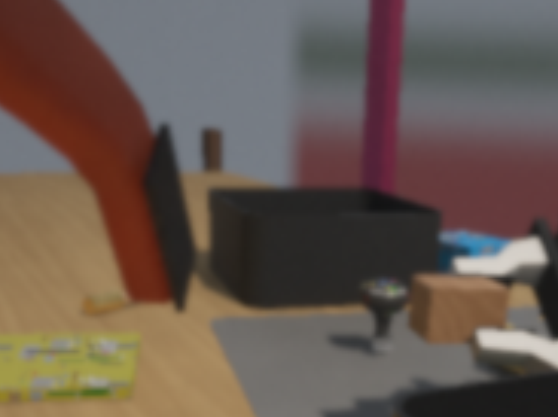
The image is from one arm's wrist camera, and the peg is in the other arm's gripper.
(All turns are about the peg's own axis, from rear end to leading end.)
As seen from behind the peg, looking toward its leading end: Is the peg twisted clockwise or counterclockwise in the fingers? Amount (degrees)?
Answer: Clockwise, 31°

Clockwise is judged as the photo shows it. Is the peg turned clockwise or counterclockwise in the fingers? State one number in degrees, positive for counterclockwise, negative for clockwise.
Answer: 31

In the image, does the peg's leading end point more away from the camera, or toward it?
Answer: Toward

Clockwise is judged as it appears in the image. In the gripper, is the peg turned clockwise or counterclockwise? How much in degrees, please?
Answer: Counterclockwise, 31°
